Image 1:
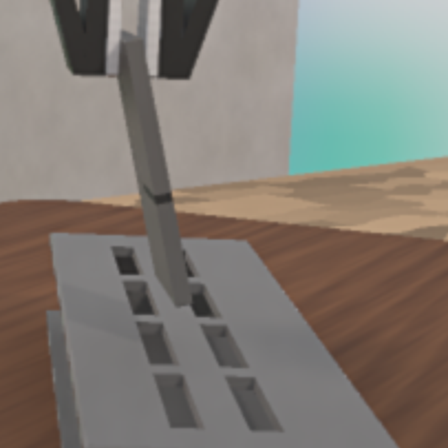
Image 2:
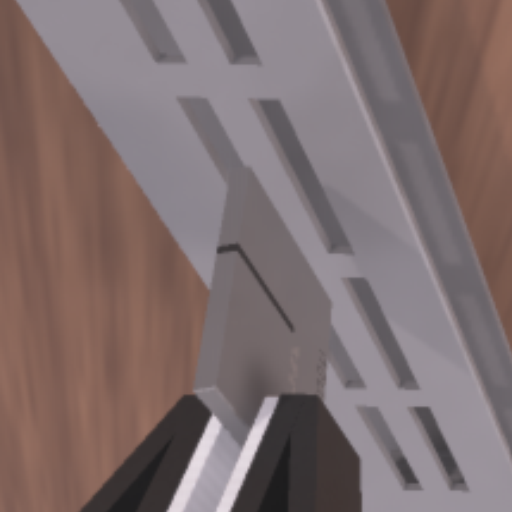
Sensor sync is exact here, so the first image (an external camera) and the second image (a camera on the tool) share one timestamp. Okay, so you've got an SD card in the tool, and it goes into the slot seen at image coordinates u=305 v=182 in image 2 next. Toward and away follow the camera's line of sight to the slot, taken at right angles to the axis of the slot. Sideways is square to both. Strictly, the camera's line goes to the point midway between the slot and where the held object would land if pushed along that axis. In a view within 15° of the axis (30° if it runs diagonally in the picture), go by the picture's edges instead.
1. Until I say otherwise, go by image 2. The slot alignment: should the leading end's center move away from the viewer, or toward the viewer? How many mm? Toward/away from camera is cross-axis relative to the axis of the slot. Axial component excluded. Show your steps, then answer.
Image 2: leading end at [285, 239], slot at [305, 182]
Image 1: leading end at [173, 289], slot at [156, 342]
Let g be the gap along the axis, d the offset away from image 2's camera, and s the offset to the right in image 2
s ≈ 0.7 mm
In image 2 it looks 7.4 mm out along the axis: 0.75 g + 0.66 d = 7.4
In image 1 it looks 6.6 mm out along the axis: 0.98 g + 0.17 d + 0.1 s = 6.6
Solving: g = 5.9 mm, d = 4.5 mm
=> Toward, 4.5 mm

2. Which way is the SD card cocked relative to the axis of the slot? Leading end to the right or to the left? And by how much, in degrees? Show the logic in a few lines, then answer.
Leading end at [285, 239]
20 mm back along its center line: [270, 366]
If it were straight, that would be at [224, 368]
The difference has a component of 40.4 px to the right
At about 10.13 px/mm, that's 40.4 / 10.13 = 4.0 mm
Its tail end leans asin(4.0 / 20) = 12° that way, so its leading end points to the left
=> Left, 12 degrees
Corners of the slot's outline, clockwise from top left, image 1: [135, 321], [163, 322], [179, 365], [149, 364]
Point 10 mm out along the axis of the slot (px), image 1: [160, 261]
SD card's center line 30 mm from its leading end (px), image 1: [127, 51]
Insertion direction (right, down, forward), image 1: [-0.04, 0.99, 0.15]
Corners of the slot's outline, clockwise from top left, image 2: [248, 98], [279, 99], [354, 254], [328, 253]
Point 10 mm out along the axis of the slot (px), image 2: [277, 240]
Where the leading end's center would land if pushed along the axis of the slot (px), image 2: [301, 206]
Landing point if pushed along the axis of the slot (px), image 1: [170, 336]

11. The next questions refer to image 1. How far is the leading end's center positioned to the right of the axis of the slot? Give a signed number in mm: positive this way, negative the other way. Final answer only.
1.7

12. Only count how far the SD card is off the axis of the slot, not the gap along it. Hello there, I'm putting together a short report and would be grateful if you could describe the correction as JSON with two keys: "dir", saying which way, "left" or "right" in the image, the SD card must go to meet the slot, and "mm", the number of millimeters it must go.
{"dir": "left", "mm": 1.7}
